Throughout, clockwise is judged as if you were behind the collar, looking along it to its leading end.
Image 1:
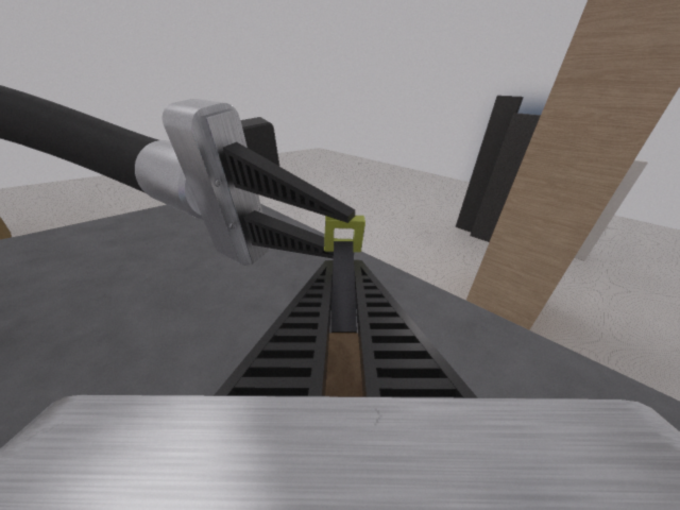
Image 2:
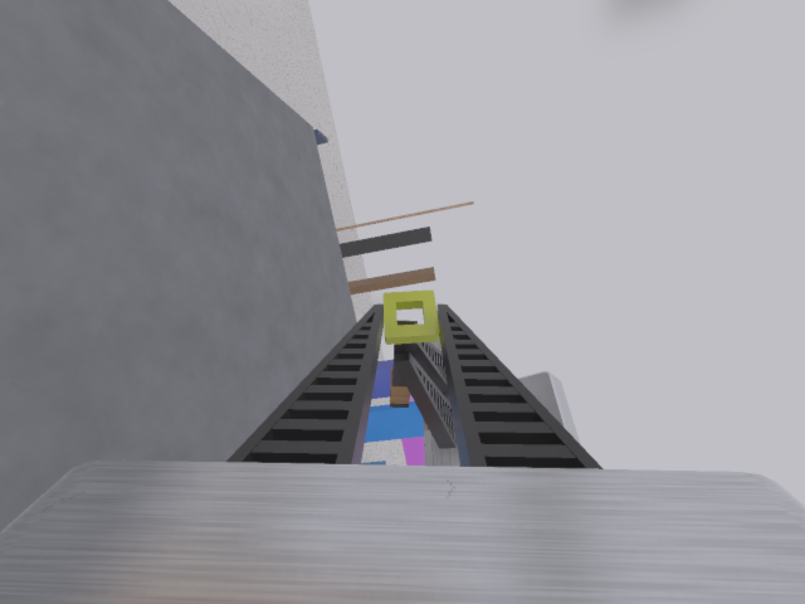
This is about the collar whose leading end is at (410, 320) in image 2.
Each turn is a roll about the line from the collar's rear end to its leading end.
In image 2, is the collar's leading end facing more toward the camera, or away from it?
away
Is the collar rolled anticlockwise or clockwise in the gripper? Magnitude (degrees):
anticlockwise, 4°
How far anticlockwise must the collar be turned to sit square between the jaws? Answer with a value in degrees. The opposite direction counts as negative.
-4
